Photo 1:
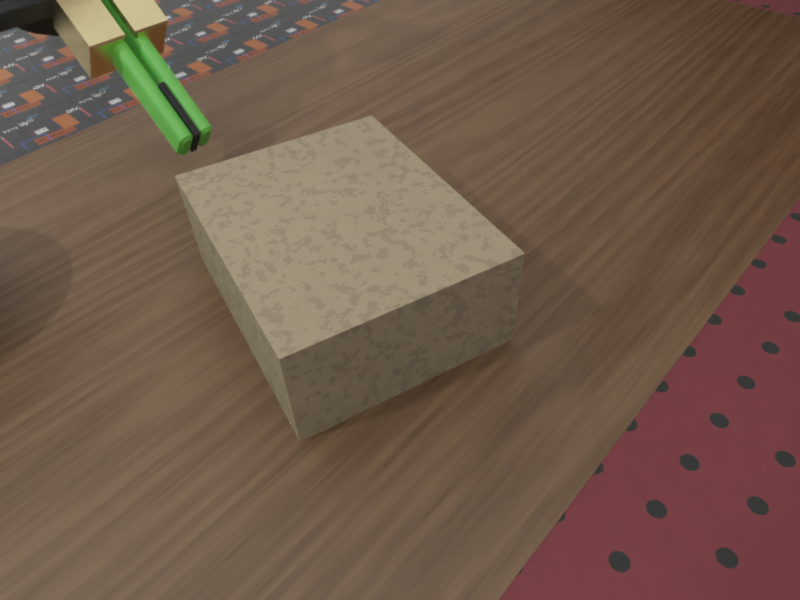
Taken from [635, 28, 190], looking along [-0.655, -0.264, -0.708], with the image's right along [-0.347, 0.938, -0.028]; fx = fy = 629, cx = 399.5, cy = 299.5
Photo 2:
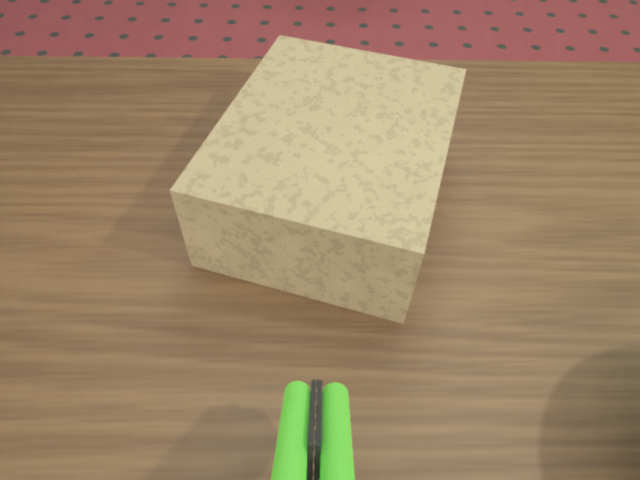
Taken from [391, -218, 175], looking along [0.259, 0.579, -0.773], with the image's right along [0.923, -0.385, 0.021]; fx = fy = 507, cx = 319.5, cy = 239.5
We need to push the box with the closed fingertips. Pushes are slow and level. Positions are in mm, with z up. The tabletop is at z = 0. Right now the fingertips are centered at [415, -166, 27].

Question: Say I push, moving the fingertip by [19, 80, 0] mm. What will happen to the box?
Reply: It slides, and turns clockwise by about 10° (seen from above).
